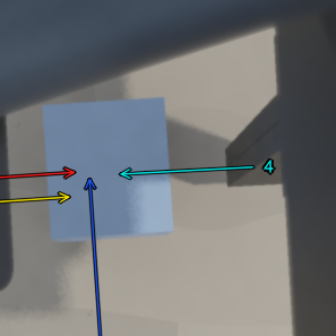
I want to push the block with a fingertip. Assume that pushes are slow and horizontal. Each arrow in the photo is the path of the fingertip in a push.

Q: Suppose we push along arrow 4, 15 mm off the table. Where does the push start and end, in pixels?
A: From (253, 167) to (121, 174)

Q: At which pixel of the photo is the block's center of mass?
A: (108, 174)

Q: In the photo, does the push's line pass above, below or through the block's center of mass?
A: Through it

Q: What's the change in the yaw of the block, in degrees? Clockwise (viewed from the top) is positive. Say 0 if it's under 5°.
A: 0
